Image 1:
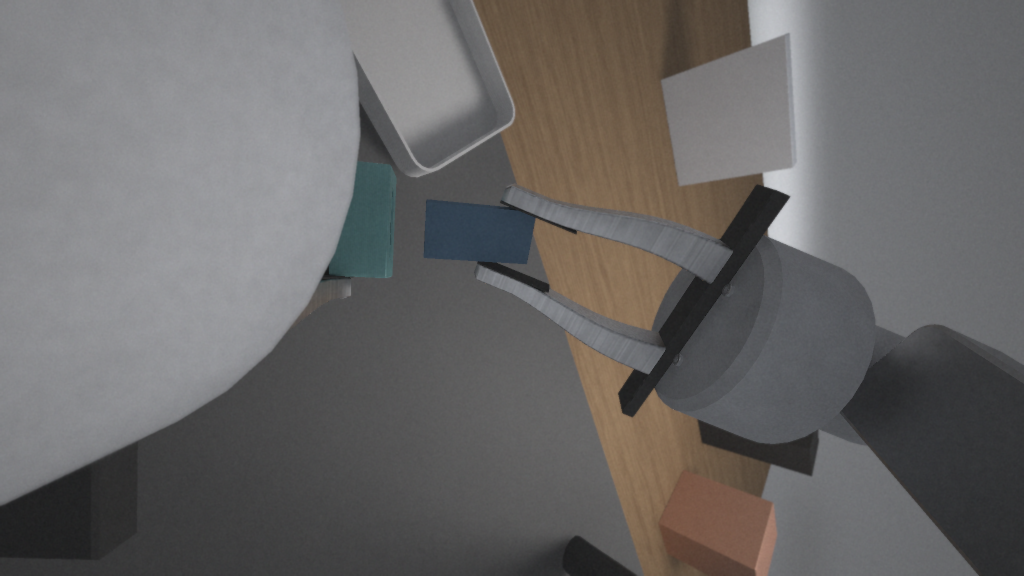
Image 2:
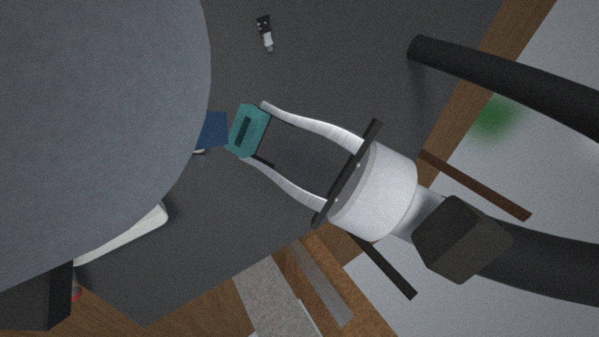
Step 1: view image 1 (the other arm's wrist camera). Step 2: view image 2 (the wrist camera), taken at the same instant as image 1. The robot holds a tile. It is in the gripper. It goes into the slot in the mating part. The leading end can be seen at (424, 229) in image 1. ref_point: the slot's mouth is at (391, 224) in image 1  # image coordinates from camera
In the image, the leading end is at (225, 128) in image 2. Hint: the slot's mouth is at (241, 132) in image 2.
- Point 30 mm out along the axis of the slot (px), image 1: (474, 230)
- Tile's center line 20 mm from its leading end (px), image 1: (476, 233)
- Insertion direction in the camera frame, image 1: [-0.98, -0.05, -0.19]
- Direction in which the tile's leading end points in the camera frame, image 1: [-0.97, -0.04, -0.23]
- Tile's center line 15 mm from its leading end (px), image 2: (212, 129)
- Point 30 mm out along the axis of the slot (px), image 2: (218, 135)
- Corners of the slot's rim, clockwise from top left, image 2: (244, 115), (250, 119), (239, 147), (233, 144)
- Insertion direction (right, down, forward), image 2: [0.26, -0.24, 0.94]
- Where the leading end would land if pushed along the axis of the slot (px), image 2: (234, 127)
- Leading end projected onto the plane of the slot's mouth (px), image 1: (393, 227)
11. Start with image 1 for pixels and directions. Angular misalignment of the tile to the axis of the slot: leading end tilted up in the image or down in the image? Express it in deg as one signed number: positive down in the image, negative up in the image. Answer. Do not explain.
0
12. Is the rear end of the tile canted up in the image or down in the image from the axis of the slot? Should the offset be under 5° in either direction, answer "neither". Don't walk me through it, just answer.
neither
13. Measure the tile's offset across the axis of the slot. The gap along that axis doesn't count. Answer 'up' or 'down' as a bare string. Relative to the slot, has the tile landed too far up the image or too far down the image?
down
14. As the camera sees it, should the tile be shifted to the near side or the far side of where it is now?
the near side
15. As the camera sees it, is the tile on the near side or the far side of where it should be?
the far side
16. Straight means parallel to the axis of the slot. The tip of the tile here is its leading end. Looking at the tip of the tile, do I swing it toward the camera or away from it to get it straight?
Away
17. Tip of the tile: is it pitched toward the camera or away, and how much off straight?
Toward, 2°
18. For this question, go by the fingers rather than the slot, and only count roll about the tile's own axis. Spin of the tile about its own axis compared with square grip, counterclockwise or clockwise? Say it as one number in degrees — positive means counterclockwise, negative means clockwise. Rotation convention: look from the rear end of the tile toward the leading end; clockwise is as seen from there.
-1
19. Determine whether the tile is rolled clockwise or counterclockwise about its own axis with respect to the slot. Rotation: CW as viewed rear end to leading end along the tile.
Counterclockwise
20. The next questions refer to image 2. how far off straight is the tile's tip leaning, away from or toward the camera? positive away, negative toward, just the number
-2°
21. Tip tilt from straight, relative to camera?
2° toward the camera.
